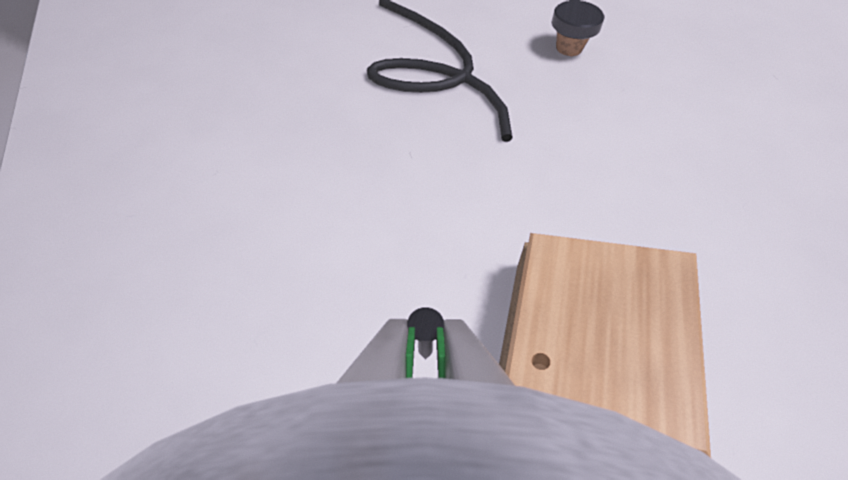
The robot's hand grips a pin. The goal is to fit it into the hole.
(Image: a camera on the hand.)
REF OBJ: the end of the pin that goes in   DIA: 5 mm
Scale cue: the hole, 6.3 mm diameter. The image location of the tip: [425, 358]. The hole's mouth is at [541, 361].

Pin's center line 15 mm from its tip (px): [425, 339]
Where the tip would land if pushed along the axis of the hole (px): [428, 368]

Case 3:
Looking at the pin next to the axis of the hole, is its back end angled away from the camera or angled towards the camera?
Towards

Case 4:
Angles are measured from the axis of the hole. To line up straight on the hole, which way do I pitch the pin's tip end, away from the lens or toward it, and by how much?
Toward the lens, 3°
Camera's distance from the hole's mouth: 18.1 cm

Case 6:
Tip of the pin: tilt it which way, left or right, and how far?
7° to the right

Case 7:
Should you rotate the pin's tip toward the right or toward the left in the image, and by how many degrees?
Toward the right, 7°
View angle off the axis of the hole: 26°

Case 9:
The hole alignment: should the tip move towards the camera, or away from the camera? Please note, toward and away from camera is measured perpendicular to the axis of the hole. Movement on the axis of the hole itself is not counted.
Away
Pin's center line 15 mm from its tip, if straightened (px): [419, 337]
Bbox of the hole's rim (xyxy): [531, 352, 550, 370]
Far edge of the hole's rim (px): [539, 352]
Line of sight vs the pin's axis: 22°

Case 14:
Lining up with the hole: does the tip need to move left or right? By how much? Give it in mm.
38 mm right

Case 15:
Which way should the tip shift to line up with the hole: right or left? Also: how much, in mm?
38 mm right
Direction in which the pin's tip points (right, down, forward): [0.01, 0.59, 0.81]
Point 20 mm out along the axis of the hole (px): [544, 332]
